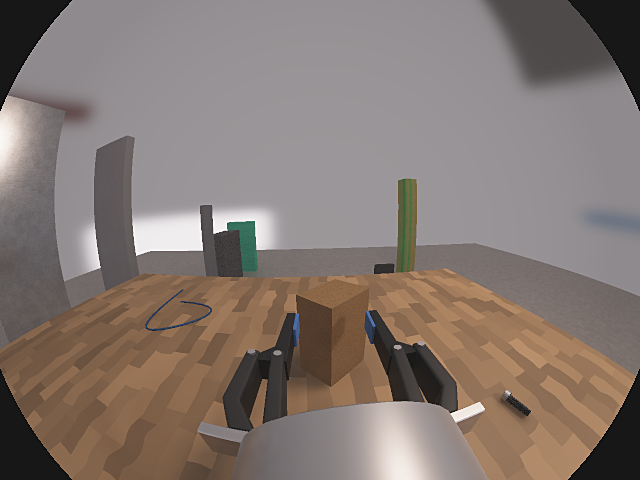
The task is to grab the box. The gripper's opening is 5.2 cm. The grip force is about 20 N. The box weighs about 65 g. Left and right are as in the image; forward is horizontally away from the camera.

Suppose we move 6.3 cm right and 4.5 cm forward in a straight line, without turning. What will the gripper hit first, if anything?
The box
